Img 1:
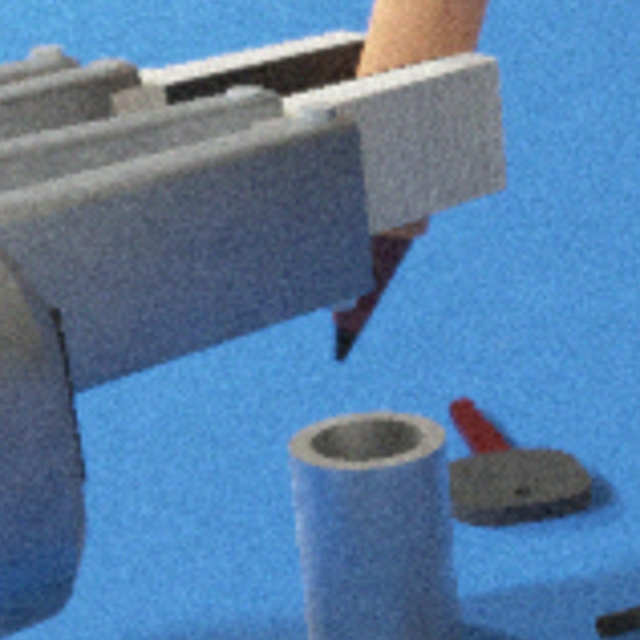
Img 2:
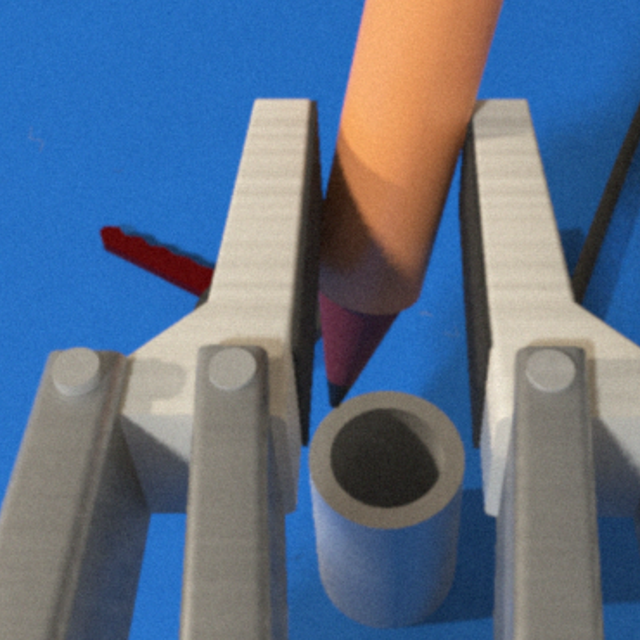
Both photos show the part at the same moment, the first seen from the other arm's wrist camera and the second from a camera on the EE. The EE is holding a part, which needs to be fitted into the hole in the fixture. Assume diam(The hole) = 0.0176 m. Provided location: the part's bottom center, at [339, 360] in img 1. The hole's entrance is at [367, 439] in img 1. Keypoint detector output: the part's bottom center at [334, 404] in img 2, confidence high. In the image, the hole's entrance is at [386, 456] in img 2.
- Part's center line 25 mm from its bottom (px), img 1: [378, 209]
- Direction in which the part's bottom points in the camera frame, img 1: [-0.30, 0.89, 0.34]
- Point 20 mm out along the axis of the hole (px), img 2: [386, 380]
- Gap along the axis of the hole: 10.7 mm
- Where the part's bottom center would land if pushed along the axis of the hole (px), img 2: [336, 443]
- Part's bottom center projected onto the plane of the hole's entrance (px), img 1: [345, 424]

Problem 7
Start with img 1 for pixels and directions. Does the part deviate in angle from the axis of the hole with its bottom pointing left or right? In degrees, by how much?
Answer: 18.6° left

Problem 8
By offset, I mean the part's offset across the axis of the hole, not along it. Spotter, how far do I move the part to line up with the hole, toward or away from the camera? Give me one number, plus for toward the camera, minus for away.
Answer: +7.4 mm

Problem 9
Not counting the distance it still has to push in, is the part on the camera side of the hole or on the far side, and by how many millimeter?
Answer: On the far side, 7.4 mm.

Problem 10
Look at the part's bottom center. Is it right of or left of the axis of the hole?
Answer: Left

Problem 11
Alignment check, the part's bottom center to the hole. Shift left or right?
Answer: Right

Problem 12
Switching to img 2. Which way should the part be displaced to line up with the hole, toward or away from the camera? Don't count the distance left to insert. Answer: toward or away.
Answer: toward

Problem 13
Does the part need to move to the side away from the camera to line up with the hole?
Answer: No
